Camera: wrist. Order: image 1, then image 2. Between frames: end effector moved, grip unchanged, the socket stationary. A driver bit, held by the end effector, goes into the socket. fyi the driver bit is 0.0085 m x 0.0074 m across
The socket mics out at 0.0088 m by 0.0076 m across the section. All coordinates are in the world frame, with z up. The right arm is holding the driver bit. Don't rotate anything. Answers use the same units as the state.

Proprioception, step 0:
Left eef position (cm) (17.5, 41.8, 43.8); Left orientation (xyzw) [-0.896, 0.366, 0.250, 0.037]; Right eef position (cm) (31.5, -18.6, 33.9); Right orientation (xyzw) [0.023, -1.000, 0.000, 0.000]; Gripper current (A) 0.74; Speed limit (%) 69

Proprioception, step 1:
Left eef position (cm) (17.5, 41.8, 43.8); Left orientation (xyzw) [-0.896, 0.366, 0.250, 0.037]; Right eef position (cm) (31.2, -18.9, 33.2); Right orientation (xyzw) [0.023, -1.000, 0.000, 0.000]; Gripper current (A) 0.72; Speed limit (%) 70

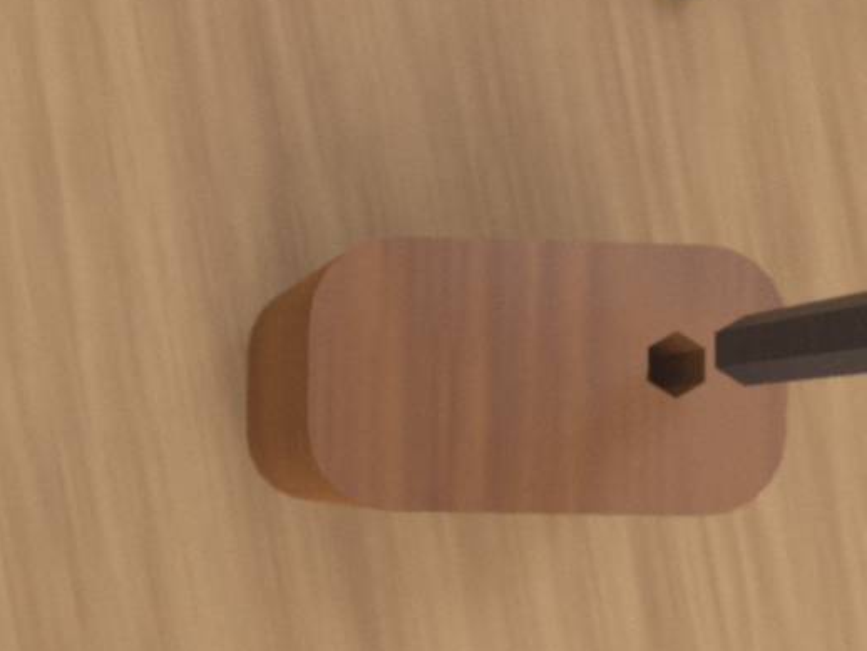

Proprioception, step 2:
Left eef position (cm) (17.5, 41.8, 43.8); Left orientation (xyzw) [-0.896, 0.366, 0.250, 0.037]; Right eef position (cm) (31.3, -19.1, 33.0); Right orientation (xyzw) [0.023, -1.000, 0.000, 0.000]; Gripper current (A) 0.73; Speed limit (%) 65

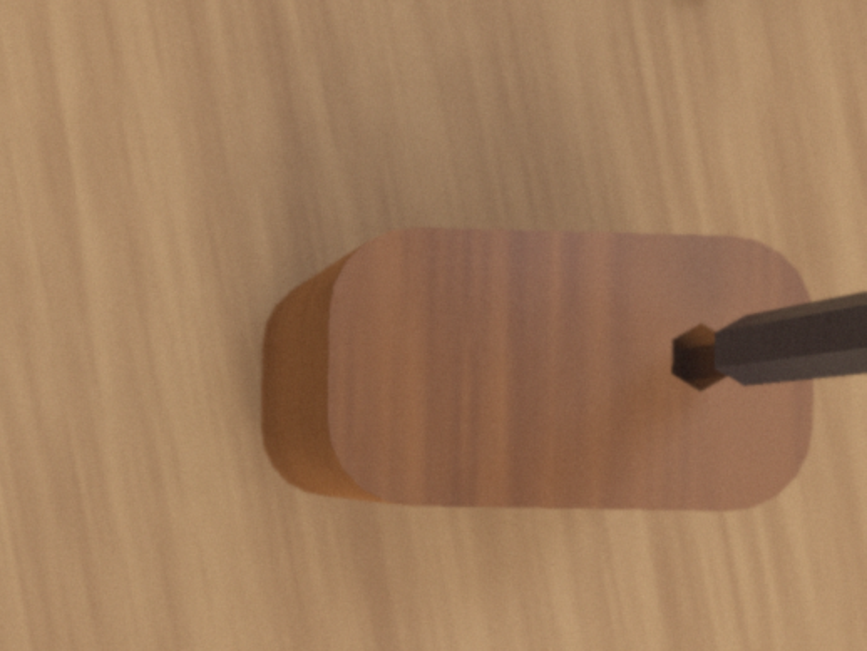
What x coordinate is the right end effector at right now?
31.3

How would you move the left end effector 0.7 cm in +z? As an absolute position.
(17.5, 41.8, 44.5)
